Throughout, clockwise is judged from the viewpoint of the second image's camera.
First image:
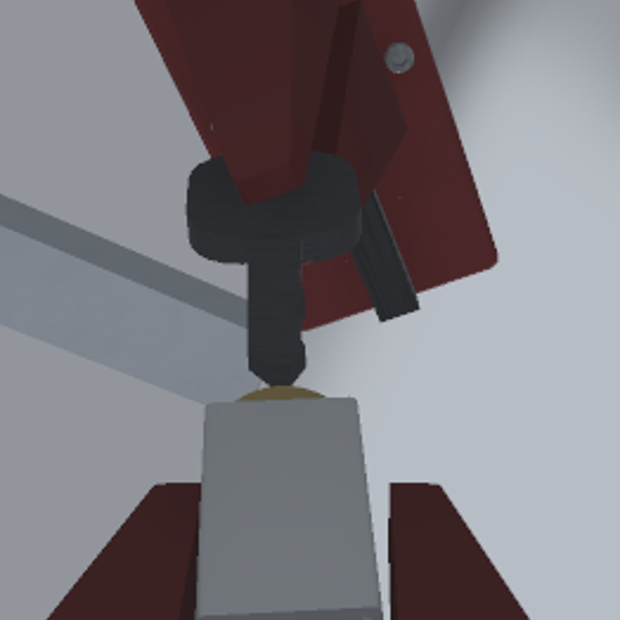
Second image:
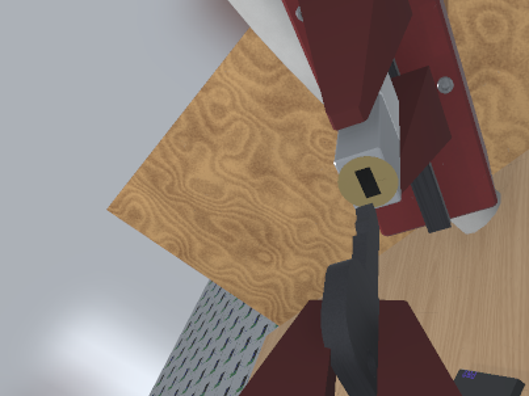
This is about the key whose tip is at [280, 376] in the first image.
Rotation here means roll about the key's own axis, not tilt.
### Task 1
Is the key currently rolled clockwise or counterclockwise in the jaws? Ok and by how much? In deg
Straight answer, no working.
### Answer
counterclockwise, 20 degrees
